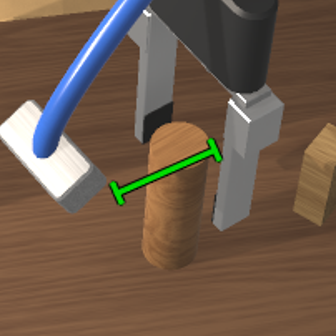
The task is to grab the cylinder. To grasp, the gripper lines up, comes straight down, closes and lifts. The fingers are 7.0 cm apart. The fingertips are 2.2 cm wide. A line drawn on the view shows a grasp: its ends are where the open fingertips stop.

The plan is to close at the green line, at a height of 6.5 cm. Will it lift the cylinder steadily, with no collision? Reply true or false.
true
